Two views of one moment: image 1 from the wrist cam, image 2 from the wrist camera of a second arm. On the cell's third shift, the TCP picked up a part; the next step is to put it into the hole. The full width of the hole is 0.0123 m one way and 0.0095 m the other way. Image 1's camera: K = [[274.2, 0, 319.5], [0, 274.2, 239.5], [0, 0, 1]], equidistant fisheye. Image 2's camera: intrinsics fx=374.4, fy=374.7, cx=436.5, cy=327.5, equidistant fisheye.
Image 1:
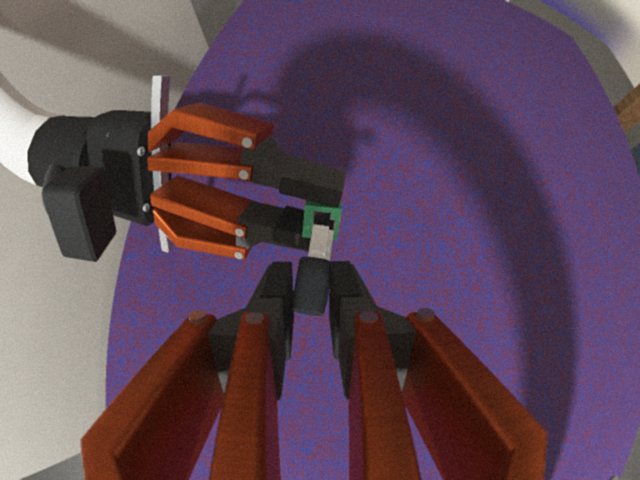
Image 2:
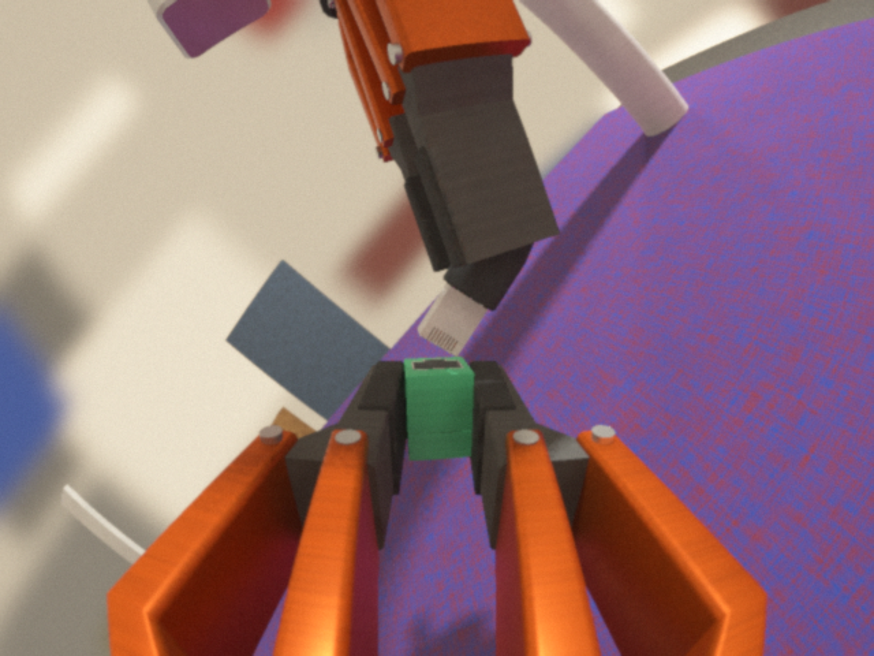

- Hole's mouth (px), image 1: (321, 224)
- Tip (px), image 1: (321, 231)
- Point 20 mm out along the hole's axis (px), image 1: (319, 249)
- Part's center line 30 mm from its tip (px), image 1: (310, 297)
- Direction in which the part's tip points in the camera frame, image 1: [0.14, -0.91, 0.39]
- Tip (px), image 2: (436, 342)
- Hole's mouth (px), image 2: (436, 364)
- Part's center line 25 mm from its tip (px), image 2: (488, 263)
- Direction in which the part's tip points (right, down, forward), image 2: [-0.54, 0.83, 0.14]
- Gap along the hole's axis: 6 mm
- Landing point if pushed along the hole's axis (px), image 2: (436, 364)
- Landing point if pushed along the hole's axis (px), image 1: (321, 224)
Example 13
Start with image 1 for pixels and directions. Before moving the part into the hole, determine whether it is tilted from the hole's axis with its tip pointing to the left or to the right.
Right
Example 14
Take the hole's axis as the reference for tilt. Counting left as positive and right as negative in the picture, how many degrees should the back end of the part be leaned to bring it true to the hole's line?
-5°
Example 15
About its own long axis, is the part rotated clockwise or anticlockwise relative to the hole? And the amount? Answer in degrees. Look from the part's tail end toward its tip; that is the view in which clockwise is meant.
Anticlockwise, 2°
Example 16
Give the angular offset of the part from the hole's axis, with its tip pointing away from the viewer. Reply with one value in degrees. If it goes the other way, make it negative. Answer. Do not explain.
-33
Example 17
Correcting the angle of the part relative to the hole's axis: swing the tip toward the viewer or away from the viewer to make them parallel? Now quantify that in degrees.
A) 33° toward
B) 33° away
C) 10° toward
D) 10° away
B
